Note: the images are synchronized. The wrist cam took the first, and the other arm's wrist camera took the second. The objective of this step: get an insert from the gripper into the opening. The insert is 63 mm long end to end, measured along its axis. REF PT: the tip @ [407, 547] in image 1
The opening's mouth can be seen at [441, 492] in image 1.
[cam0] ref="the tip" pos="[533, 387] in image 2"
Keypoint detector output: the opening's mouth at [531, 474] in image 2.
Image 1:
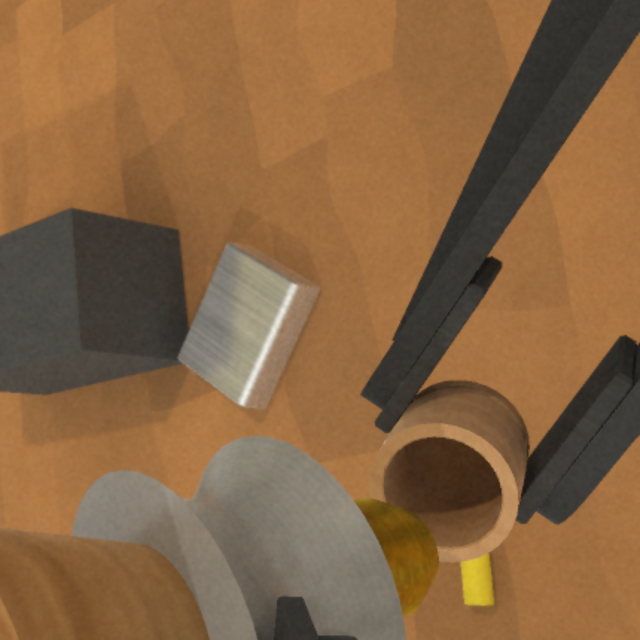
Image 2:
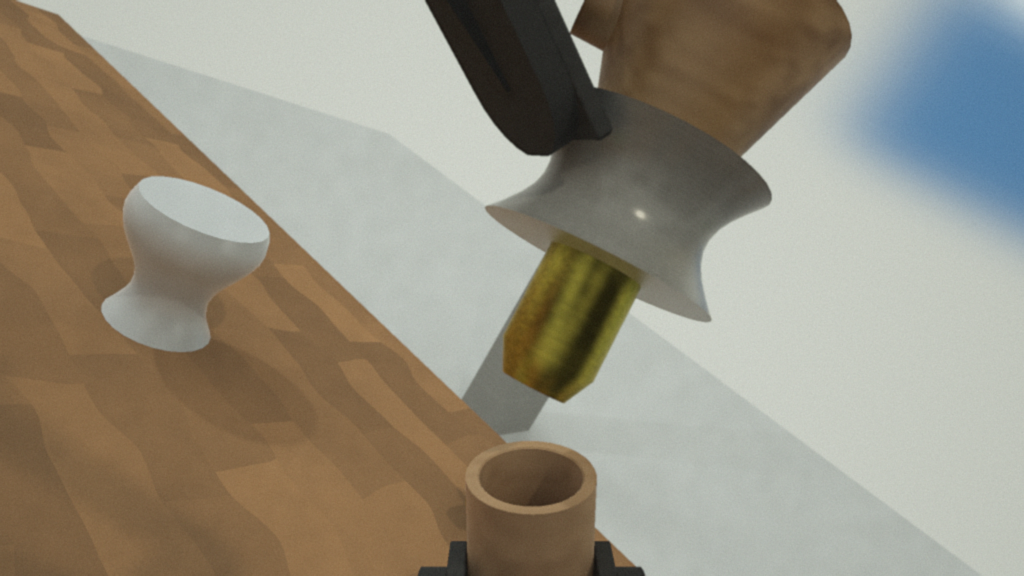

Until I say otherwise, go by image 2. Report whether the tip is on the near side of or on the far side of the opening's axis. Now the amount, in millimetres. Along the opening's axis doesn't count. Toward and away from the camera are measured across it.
far side, 3.9 mm
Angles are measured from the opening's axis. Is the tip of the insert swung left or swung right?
It's swung left.
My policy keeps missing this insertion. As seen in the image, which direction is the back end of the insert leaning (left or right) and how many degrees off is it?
Right, 27 degrees
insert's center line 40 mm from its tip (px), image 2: [685, 90]
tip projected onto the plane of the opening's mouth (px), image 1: [419, 518]
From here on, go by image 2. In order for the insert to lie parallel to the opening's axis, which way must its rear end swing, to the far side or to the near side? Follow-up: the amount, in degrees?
near side, 23°
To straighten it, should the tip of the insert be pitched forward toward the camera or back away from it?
The tip should be pitched back away from the camera.
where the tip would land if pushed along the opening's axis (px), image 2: [532, 457]
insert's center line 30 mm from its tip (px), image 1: [172, 629]
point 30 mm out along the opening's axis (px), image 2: [533, 227]
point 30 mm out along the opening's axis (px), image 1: [399, 596]
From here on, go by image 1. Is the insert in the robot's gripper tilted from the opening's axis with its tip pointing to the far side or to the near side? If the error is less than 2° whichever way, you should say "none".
near side
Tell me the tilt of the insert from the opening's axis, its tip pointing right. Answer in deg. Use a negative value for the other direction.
31
